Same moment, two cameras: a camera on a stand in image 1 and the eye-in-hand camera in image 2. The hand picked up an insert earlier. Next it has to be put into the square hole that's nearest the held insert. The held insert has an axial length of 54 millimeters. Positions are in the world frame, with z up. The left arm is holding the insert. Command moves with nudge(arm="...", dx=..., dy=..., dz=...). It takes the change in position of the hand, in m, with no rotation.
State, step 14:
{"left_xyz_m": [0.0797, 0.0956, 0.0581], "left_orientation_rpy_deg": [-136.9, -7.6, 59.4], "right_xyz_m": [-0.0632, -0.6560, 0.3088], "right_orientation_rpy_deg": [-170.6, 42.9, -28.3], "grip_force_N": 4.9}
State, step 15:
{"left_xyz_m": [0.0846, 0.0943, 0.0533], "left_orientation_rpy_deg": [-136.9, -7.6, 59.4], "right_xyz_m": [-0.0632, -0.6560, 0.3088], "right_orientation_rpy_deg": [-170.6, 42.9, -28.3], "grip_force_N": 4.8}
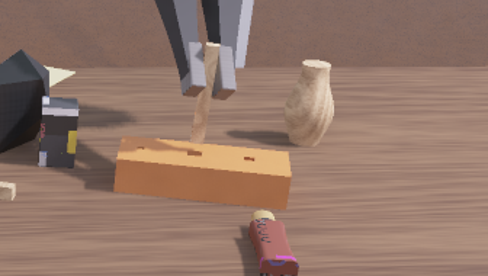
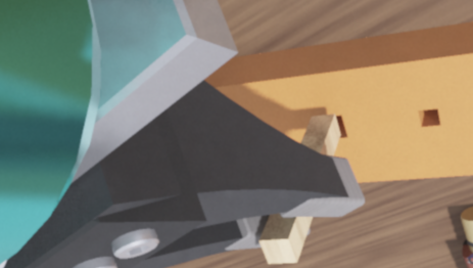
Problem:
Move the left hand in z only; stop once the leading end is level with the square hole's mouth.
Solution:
nudge(arm="left", dx=0.0000, dy=0.0000, dz=-0.0052)
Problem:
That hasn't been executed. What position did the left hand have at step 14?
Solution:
[0.0797, 0.0956, 0.0581]
